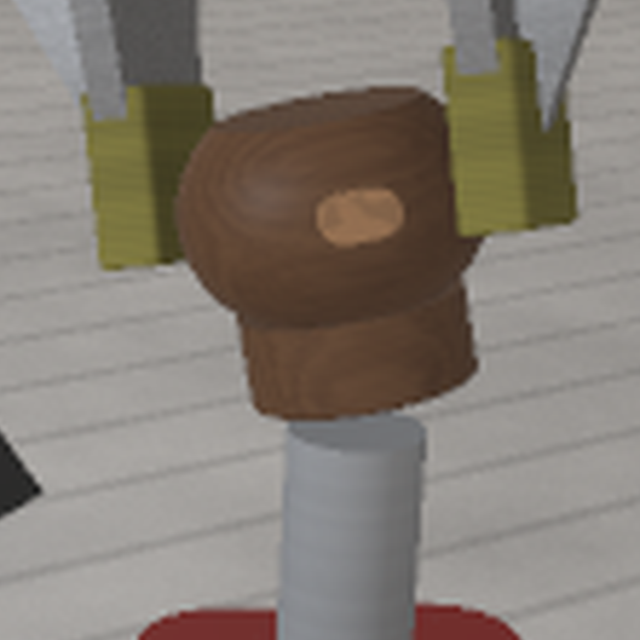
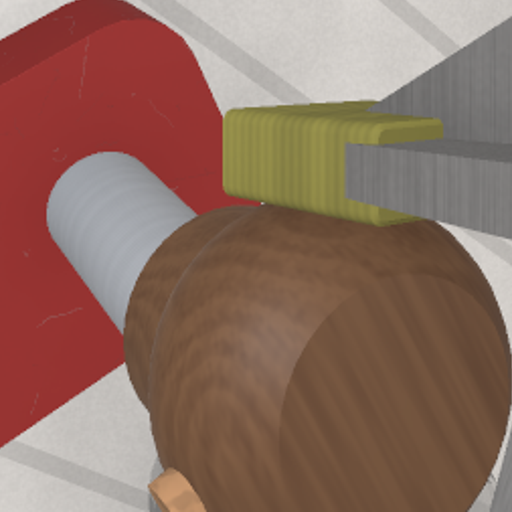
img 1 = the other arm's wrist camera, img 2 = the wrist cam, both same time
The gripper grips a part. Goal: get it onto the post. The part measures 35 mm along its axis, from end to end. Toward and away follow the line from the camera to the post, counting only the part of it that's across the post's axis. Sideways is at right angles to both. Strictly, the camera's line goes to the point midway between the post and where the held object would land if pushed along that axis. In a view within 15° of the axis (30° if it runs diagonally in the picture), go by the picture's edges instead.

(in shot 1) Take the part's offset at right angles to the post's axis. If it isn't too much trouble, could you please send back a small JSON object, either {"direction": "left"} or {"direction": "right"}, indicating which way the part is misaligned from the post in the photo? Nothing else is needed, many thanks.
{"direction": "right"}
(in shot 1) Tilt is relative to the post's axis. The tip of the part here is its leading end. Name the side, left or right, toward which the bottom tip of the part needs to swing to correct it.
left
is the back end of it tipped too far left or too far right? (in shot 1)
left
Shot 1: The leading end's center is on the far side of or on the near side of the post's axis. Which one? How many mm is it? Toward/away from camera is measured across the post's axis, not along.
Far side, 3.0 mm
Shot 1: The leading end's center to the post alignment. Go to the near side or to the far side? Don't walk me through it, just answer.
Near side
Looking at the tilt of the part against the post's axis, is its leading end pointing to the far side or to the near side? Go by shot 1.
Near side
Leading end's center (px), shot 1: (365, 386)
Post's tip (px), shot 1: (356, 428)
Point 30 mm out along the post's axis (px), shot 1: (371, 189)
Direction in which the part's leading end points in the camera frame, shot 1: [0.17, 0.96, 0.24]
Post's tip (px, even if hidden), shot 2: (194, 310)
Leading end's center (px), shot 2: (233, 322)
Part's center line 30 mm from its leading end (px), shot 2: (373, 399)
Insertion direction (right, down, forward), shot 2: [-0.47, -0.23, 0.85]
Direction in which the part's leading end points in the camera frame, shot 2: [-0.48, 0.00, 0.88]
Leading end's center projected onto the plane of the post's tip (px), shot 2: (217, 305)
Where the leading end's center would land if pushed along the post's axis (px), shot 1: (363, 420)
